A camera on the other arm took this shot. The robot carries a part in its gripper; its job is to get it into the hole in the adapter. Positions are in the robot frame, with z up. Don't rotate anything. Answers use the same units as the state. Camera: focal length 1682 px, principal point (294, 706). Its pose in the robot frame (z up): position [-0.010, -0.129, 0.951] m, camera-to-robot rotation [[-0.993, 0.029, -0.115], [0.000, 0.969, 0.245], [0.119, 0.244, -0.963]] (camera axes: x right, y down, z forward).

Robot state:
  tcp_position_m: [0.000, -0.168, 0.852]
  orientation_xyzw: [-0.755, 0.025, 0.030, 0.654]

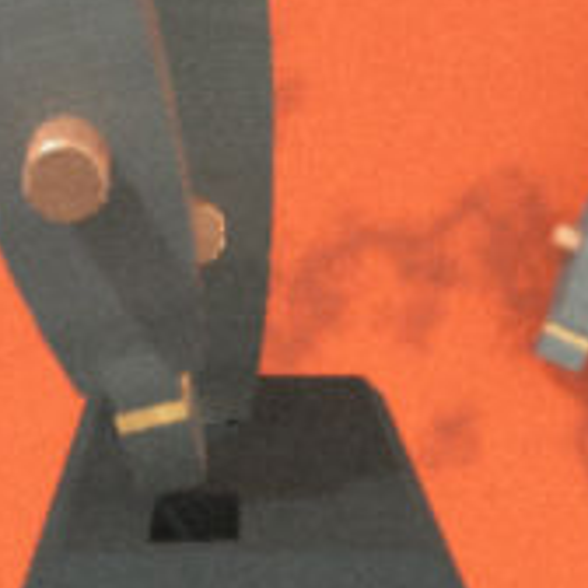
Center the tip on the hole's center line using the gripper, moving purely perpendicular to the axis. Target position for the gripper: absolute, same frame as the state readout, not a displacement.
[-0.001, -0.167, 0.857]
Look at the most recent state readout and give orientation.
[-0.755, 0.025, 0.030, 0.654]
